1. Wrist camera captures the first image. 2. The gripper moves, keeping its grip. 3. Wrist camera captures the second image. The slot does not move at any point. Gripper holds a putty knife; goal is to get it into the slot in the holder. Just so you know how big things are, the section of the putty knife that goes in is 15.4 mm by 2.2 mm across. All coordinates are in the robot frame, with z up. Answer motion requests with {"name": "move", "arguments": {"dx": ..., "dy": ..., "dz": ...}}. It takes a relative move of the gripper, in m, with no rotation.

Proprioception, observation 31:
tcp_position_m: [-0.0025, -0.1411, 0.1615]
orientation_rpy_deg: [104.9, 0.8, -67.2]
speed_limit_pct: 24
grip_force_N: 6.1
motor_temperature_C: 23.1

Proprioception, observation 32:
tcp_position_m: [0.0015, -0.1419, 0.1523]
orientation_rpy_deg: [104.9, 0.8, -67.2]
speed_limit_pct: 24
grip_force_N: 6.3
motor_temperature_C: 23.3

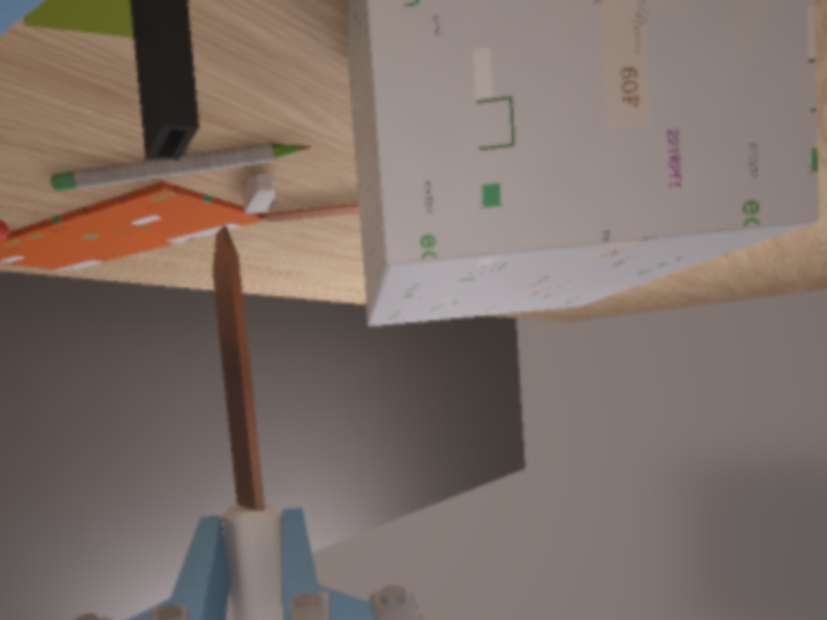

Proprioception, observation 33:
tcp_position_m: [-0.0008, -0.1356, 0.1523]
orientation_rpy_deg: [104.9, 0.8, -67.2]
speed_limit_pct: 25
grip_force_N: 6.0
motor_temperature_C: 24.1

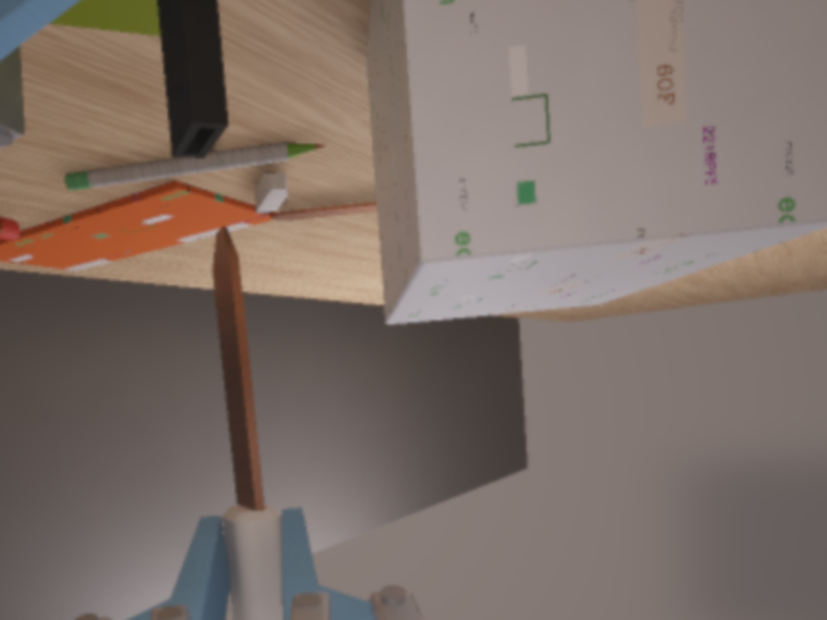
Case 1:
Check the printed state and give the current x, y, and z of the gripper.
[-0.0008, -0.1356, 0.1523]
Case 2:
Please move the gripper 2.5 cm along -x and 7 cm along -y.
{"name": "move", "arguments": {"dx": -0.0250, "dy": -0.0700, "dz": 0.0000}}
